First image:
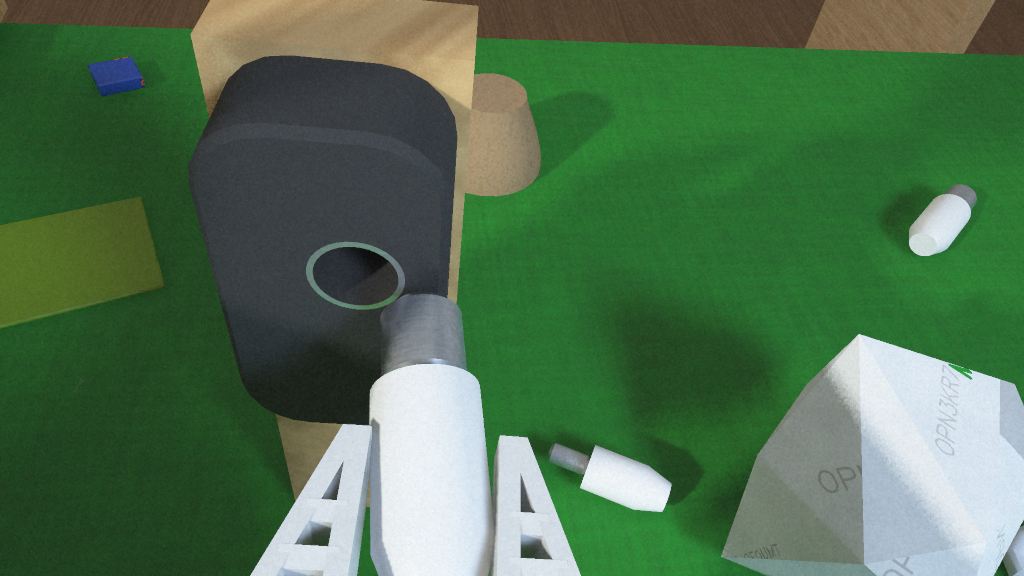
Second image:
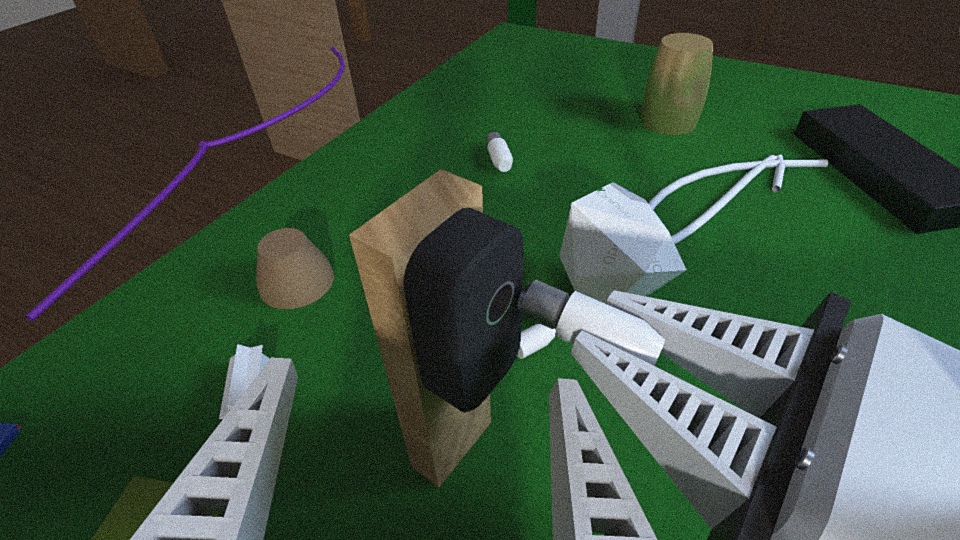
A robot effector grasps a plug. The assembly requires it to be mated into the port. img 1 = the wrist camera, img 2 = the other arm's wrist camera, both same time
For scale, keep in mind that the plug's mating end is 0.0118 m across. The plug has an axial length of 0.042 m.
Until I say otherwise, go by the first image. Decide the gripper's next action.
Tilt the plug's back end 8 degrees left and 5 degrees toward the camera, pivoting on its tip. Move the plug 9.9 mm left and 2.5 mm toward the camera. Then guide it straight in.
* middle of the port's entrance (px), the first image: (355, 277)
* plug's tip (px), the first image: (420, 308)
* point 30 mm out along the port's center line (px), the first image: (319, 463)
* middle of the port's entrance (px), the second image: (500, 303)
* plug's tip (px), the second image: (523, 295)
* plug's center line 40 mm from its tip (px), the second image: (650, 351)
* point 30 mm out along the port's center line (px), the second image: (592, 350)
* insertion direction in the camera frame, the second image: [-0.80, -0.40, 0.45]
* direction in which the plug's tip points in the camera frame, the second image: [-0.87, -0.39, 0.31]
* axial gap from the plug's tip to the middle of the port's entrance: 1.9 mm
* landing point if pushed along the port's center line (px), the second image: (518, 292)
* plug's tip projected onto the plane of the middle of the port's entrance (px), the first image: (421, 298)

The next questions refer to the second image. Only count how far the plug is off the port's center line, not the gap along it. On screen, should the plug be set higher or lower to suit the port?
lower
